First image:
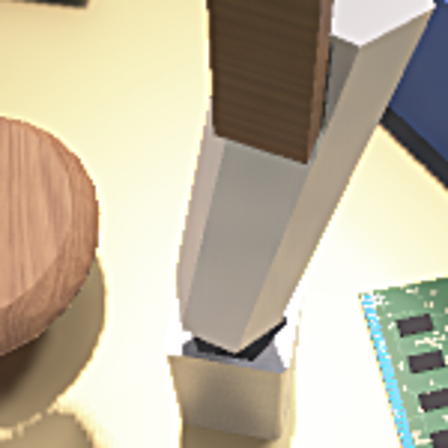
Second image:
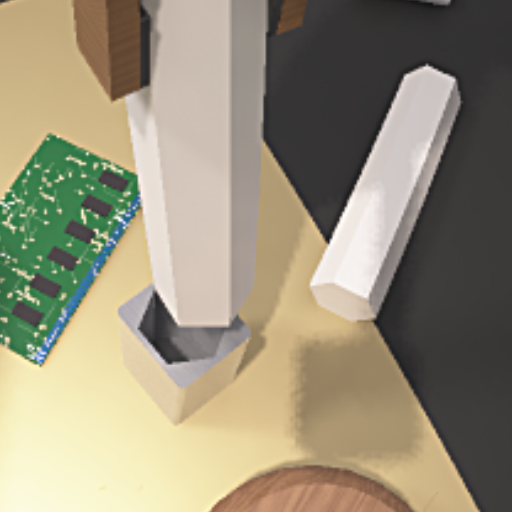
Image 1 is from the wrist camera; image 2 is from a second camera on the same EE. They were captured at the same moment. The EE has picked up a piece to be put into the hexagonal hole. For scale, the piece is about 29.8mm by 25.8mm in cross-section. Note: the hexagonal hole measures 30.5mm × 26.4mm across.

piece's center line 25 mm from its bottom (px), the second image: (202,242)
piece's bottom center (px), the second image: (204,287)
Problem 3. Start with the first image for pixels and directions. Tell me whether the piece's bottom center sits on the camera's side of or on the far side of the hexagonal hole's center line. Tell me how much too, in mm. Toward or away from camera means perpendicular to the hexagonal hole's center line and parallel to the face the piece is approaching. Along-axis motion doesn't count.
6.0 mm to the camera's side
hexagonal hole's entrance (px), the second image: (184,322)
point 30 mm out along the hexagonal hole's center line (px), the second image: (188,288)
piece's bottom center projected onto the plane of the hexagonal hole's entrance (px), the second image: (199,311)
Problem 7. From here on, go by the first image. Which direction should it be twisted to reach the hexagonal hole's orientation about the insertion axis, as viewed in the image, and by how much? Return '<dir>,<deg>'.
counterclockwise,10
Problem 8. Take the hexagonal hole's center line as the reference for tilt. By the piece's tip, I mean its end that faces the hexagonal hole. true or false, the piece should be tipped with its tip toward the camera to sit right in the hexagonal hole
true
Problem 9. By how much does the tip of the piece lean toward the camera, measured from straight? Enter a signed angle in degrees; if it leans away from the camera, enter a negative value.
-3°
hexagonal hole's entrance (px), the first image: (235,313)
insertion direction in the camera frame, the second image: [-0.01, 0.43, 0.90]
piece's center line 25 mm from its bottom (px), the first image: (241,256)
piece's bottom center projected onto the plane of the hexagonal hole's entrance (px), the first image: (229,333)
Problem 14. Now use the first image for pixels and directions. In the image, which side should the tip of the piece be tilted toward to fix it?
Right
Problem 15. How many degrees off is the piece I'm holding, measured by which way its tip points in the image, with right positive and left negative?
-9°
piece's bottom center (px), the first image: (227,298)
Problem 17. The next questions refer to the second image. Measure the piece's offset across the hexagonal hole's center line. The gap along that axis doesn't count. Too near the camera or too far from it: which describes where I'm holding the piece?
Too far from it.
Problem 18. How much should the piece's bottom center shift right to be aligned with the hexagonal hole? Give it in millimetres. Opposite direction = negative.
-4.4
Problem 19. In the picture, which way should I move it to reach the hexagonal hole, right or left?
left
